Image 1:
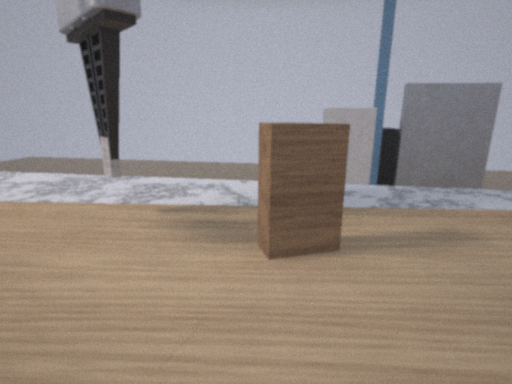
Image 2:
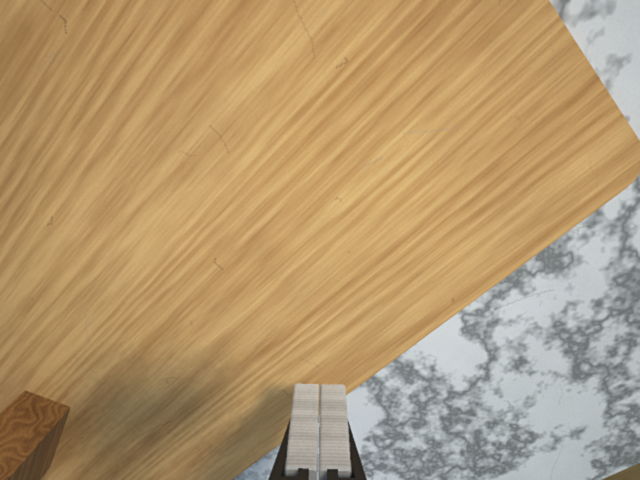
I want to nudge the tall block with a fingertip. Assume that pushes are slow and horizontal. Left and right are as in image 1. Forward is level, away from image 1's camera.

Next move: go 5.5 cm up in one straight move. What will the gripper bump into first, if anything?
Nothing
